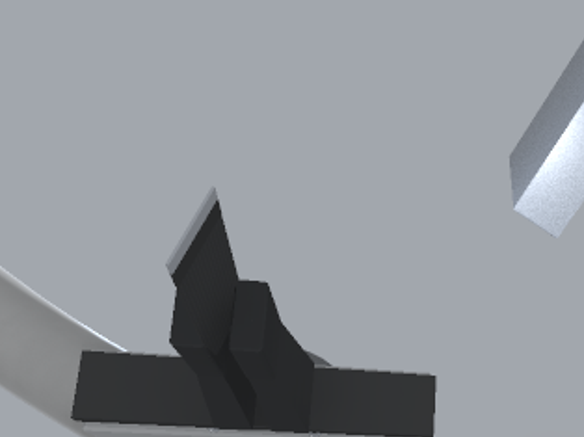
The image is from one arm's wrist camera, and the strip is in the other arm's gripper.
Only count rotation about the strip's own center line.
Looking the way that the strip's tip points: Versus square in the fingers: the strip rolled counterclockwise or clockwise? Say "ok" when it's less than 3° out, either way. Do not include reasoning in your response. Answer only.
Counterclockwise

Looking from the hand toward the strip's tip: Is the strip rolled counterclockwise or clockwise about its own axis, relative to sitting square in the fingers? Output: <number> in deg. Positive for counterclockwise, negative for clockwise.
19
